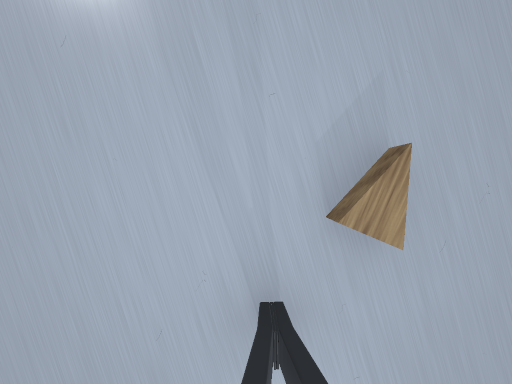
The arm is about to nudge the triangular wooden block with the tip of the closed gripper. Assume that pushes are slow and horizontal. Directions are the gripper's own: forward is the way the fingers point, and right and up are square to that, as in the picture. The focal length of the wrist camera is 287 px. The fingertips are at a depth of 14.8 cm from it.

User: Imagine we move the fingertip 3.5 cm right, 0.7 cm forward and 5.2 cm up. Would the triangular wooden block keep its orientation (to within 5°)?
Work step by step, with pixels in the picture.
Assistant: The push goes from [271, 318] to [338, 213].
In the picture, it goes mostly up.
The center of mass is at [374, 203]. Projected to the push's height, it's at [368, 202].
The push's line passes left of the center of mass.
Pushing up, left of the center of mass, turns it clockwise.
Answer: No

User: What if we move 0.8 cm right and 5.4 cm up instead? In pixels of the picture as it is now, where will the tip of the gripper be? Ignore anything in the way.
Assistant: [286, 215]
